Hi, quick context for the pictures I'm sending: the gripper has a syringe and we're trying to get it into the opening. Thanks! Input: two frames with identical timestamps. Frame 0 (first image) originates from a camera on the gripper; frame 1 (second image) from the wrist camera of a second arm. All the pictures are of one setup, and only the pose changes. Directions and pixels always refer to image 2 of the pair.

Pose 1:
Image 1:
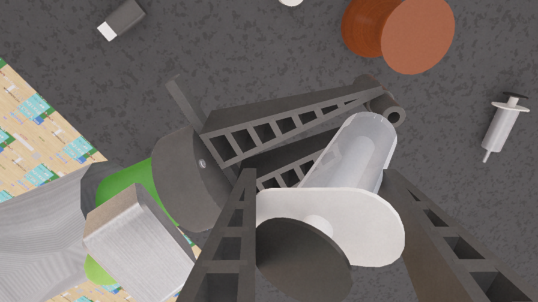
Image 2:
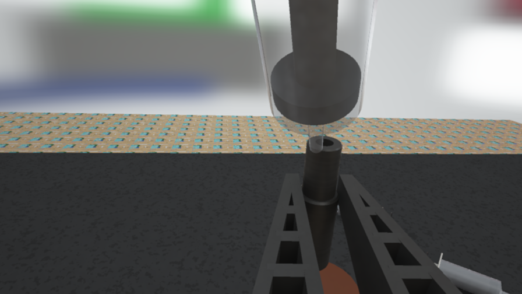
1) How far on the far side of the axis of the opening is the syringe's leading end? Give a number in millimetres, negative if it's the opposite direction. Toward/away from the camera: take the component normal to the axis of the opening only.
-7.4
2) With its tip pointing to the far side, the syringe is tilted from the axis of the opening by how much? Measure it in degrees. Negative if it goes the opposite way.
29
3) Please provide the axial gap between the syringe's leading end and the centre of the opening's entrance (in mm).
1.1

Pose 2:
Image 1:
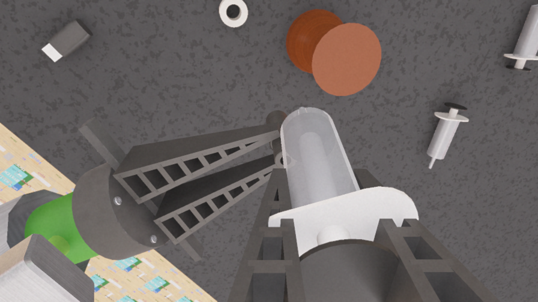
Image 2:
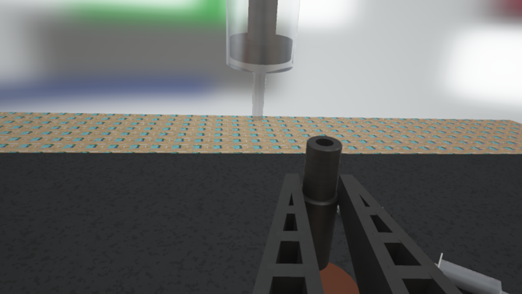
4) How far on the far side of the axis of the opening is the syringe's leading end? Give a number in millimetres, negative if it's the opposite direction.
16.8
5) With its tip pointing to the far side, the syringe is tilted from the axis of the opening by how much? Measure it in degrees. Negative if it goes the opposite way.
3
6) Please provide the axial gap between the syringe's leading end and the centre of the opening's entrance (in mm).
0.3

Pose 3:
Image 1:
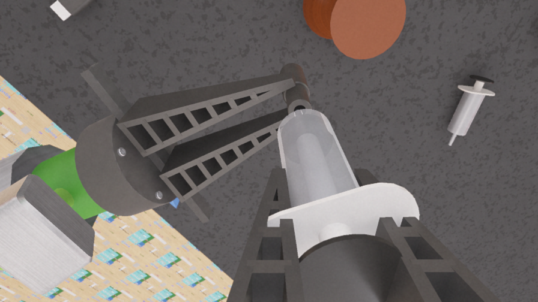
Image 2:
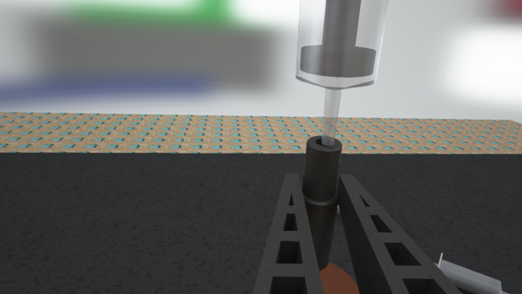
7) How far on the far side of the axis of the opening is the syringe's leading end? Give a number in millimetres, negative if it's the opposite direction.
-1.0
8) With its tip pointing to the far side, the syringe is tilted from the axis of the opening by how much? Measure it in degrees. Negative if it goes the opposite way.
-2
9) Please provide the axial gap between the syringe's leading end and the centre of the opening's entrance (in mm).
0.2

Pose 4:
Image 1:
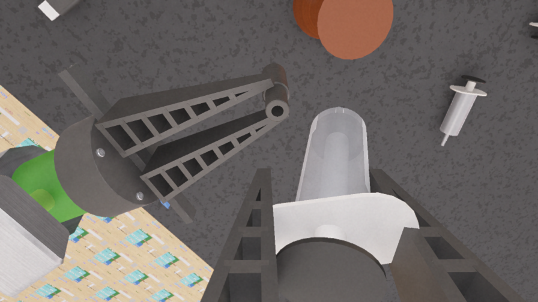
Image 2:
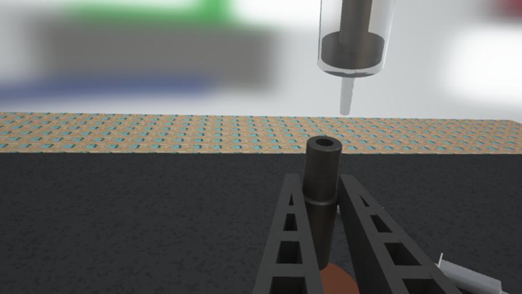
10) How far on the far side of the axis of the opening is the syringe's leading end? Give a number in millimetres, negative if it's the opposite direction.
29.5
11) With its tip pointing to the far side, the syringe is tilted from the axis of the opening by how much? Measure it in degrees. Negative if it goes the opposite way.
13
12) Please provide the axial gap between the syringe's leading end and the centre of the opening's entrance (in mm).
0.8
